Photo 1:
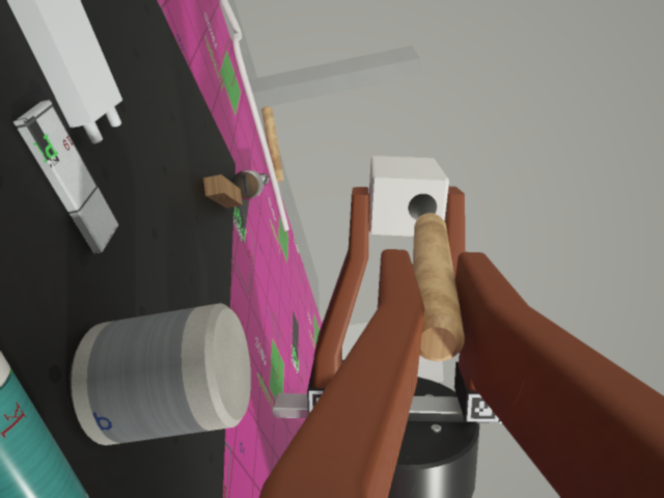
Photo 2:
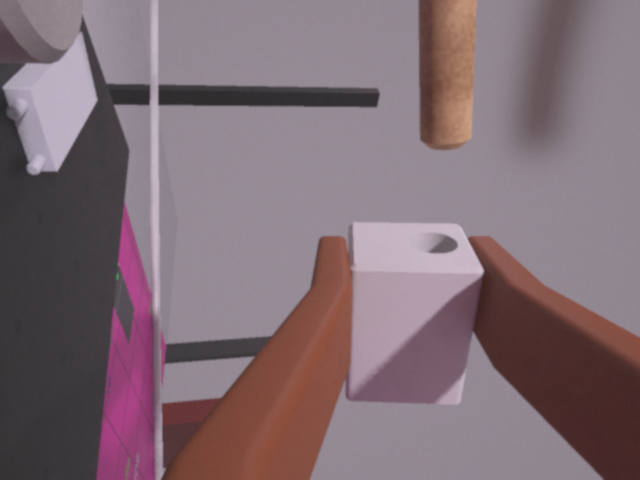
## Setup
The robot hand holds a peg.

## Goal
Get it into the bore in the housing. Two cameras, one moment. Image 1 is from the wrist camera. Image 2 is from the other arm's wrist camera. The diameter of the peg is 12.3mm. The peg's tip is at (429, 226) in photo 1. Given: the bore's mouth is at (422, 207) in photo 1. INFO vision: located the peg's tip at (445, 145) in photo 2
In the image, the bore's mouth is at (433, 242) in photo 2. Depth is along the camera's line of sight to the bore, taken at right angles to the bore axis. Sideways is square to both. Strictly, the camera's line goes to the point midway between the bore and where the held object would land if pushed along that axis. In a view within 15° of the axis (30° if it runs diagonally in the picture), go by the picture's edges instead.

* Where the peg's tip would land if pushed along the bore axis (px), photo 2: (433, 242)
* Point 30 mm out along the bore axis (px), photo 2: (446, 133)
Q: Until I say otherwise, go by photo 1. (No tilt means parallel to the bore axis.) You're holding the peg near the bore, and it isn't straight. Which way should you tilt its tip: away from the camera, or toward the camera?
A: toward
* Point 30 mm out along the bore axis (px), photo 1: (430, 229)
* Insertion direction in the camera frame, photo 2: [0.00, 0.89, 0.45]
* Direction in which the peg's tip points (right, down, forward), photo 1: [0.17, -0.35, 0.92]
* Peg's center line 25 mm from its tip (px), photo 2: (446, 36)
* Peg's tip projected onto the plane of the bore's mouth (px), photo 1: (422, 207)
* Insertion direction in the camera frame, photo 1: [0.07, -0.36, 0.93]
